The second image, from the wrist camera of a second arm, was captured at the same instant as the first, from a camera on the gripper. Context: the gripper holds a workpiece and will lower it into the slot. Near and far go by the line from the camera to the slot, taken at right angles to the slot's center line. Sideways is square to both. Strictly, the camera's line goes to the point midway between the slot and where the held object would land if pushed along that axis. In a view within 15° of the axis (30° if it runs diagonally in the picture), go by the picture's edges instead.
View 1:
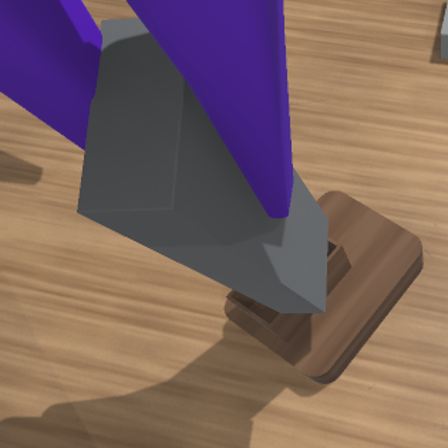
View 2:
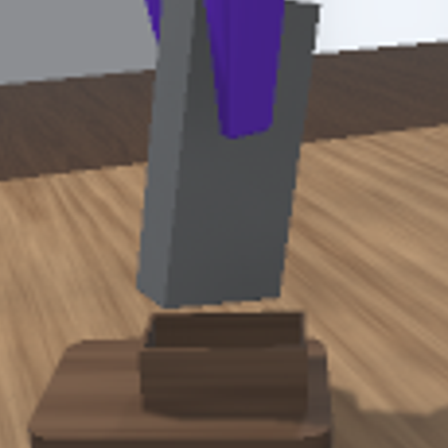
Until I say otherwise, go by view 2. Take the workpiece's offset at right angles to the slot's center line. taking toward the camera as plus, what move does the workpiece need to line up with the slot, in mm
+8.8 mm
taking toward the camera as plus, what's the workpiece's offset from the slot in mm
-8.8 mm
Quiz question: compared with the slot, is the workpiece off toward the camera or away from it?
Away from it
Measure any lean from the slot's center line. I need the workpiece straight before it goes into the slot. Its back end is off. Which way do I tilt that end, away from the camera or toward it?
Toward the camera.
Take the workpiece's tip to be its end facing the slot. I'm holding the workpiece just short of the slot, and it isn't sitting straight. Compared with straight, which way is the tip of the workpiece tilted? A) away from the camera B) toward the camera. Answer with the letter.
B
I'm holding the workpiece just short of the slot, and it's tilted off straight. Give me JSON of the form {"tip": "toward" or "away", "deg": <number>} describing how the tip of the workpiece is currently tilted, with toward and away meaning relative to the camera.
{"tip": "toward", "deg": 4}
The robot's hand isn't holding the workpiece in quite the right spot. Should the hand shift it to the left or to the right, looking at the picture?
It should shift it to the right.
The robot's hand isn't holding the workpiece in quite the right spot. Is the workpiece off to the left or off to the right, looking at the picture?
It's off to the left.
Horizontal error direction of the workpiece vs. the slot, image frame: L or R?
L
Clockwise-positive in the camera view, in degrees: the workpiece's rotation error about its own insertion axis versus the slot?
-35°
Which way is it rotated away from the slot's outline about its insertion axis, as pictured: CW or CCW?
CCW
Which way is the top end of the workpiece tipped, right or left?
It's tipped right.
